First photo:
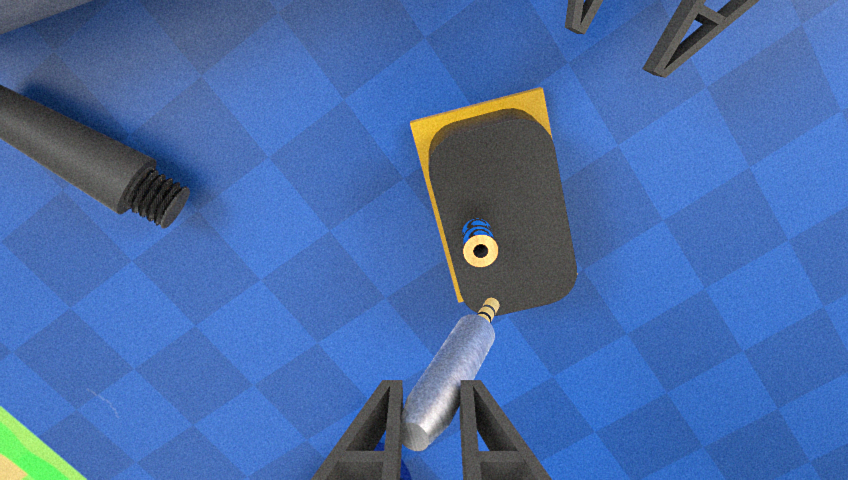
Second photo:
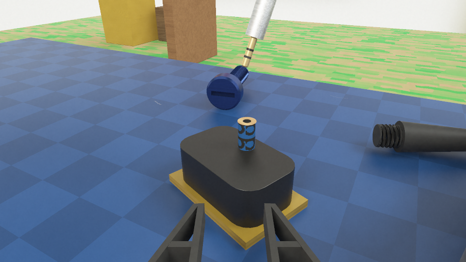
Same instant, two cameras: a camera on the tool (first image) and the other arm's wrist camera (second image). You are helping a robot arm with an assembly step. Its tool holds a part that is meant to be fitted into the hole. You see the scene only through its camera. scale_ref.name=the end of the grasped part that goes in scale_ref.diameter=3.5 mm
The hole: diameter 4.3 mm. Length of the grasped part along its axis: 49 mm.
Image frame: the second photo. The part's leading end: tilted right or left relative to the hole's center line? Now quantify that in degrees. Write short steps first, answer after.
Leading end at [244, 66]
20 mm back along its center line: [258, 24]
If it were straight, that would be at [244, 22]
The difference has a component of 13.7 px right
At about 2.24 px/mm, that's 13.7 / 2.24 = 6.1 mm
Its back end leans asin(6.1 / 20) = 18° that way, so its leading end points left
So: left, 18°
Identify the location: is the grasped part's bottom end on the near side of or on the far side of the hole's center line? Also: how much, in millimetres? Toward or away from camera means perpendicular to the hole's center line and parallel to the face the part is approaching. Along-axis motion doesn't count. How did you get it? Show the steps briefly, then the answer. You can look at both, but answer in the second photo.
The second photo: leading end at [244, 66], hole at [246, 121]
The first photo: leading end at [492, 303], hole at [480, 251]
Let g be the gap along the axis, d the offset away from the second photo's camera, and s the offset to the right in the second photo
s ≈ -1.6 mm
In the second photo it looks 25.6 mm out along the axis: 0.9 g + 0.44 d = 25.6
In the first photo it looks 0.2 mm across the axis (right is positive): -0.65 d - 0.76 s = 0.2
Solving: g = 27.7 mm, d = 1.6 mm
So: far side, 1.6 mm
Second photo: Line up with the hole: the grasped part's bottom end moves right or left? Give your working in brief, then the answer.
Leading end at [244, 66], hole at [246, 121]
Gap along the axis ≈ 27.7 mm
Pushed straight in, it lands at [243, 119]
Its miss has a component of 3.2 px left
Scale that way ≈ 1.96 px/mm
Offset = 3.2 / 1.96 = 1.6 mm
So: right
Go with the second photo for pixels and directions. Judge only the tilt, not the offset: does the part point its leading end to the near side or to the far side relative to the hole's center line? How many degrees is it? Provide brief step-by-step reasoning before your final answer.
If it were straight, the part would be seen about 74° from end-on
It's seen about 85° from end-on
Its back end leans 85 - 74 = 11° to the far side, so its leading end points to the near side
So: near side, 11°
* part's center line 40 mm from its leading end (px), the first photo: [432, 404]
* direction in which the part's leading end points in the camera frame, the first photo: [0.36, -0.35, 0.87]
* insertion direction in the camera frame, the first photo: [0.00, -0.36, 0.93]
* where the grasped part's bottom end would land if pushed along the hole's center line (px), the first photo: [483, 258]
